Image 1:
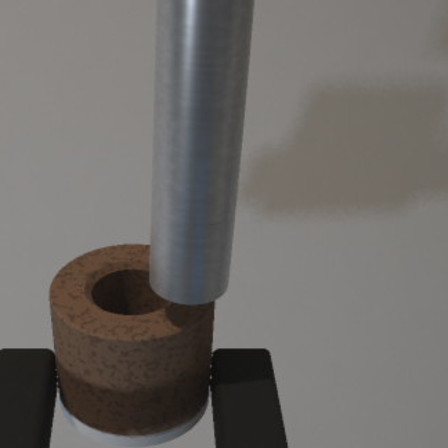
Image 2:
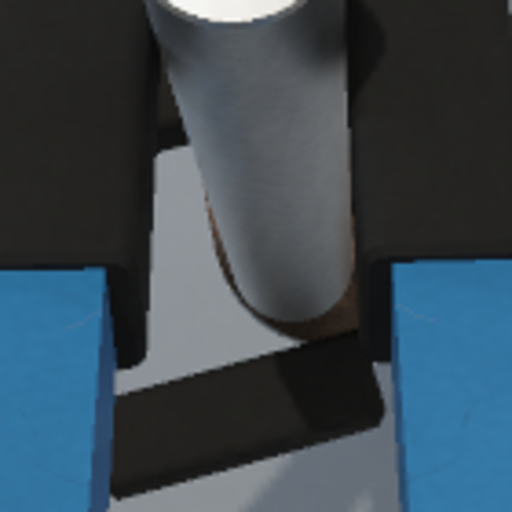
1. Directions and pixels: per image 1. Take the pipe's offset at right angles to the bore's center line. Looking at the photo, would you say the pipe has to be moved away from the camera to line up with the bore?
Yes

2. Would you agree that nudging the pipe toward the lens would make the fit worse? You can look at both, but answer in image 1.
Yes

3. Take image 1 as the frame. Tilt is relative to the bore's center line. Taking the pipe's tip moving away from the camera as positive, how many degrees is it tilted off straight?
2°

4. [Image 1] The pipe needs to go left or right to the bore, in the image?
Left
